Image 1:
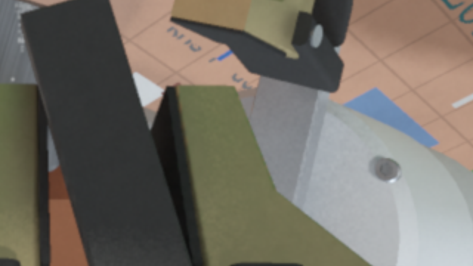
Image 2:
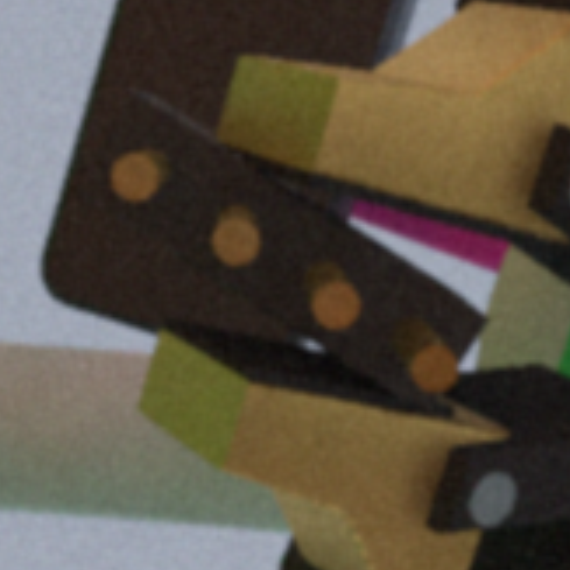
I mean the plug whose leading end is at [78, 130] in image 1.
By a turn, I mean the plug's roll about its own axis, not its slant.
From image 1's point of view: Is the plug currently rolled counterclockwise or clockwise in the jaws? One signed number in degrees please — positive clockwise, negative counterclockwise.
-16.1
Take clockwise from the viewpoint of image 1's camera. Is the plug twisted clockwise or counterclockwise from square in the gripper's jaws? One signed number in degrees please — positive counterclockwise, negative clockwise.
16.1
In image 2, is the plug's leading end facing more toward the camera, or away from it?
toward
